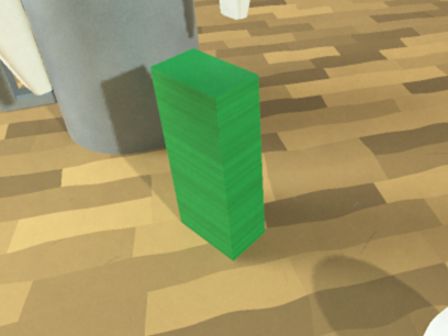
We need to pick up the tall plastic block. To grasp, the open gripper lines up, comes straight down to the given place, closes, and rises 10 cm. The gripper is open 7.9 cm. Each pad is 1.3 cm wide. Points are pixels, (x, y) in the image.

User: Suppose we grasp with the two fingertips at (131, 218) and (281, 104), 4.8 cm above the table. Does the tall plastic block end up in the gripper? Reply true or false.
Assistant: true
